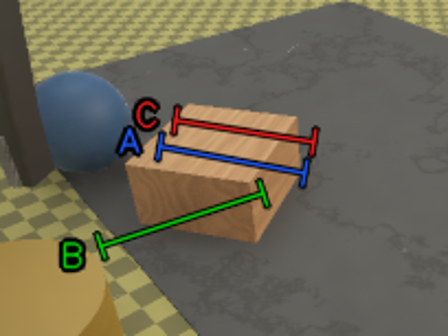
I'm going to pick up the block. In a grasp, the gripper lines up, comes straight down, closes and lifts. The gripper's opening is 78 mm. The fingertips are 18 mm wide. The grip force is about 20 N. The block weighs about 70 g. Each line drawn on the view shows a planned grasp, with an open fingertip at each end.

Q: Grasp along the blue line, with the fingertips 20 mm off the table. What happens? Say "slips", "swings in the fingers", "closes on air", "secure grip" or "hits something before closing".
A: secure grip
